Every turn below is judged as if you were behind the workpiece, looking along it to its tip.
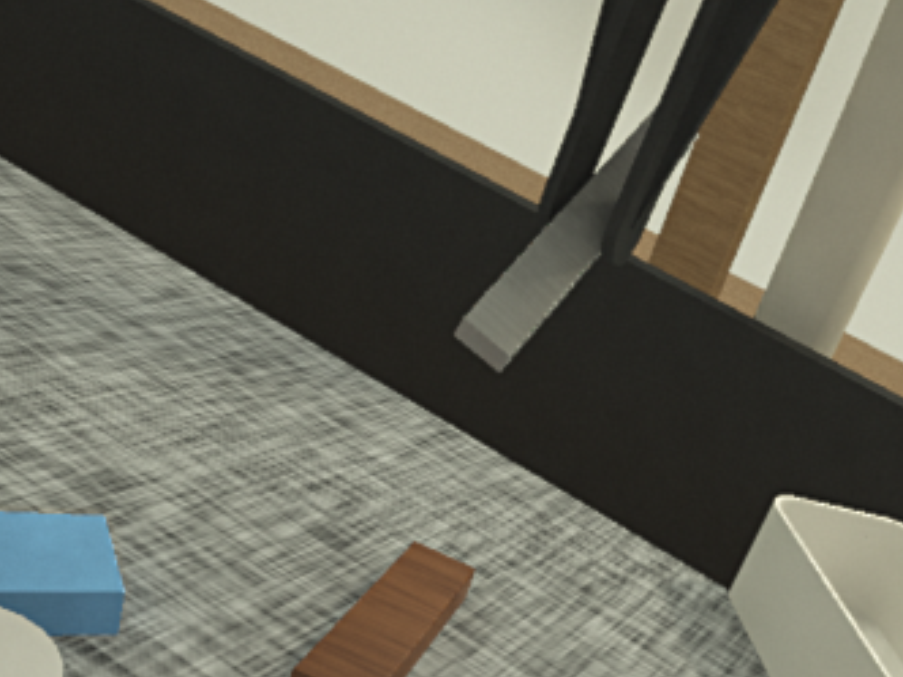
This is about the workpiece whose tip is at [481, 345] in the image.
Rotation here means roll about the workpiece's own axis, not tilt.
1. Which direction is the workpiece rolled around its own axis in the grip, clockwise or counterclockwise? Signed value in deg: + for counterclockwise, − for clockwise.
+21
